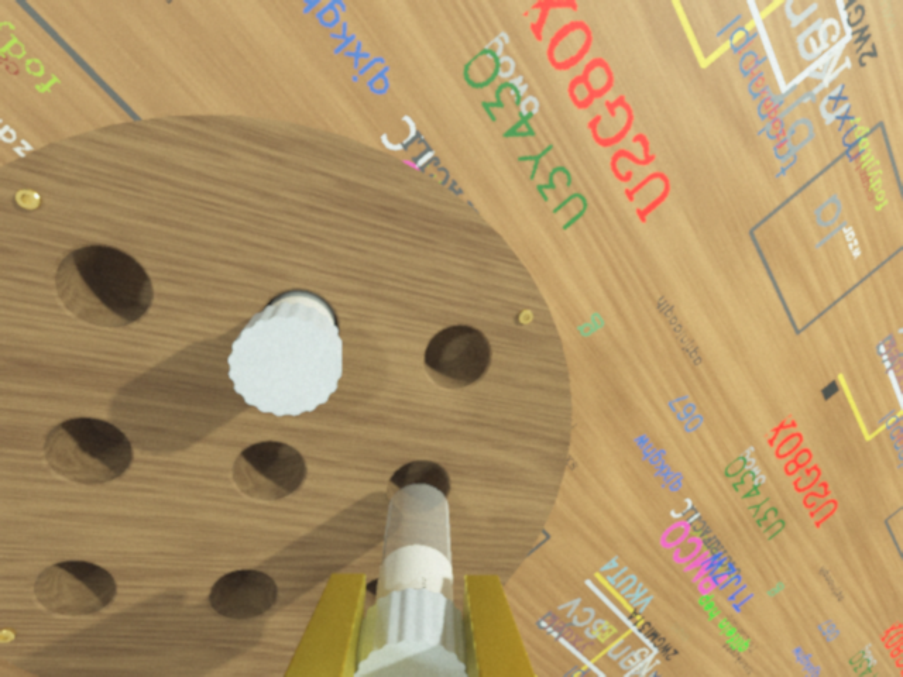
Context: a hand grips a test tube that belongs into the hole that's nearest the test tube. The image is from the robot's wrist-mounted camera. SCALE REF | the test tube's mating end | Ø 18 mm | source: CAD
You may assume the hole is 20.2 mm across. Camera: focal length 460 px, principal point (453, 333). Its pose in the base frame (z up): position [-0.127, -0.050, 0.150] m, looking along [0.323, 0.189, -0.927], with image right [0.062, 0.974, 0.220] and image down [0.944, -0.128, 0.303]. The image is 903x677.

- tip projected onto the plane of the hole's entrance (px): (414, 489)
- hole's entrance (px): (418, 488)
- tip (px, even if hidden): (418, 507)
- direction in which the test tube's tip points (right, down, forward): [-0.04, -0.30, 0.95]

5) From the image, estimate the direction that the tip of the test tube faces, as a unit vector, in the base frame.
[0.02, 0.18, -0.98]
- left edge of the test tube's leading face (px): (392, 512)

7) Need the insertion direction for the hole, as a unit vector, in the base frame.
[0.00, 0.00, -1.00]

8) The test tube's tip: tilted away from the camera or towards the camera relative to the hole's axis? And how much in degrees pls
away, 2°

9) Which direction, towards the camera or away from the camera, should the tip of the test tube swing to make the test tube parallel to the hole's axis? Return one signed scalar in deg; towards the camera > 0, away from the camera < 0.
+2
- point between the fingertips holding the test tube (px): (414, 607)
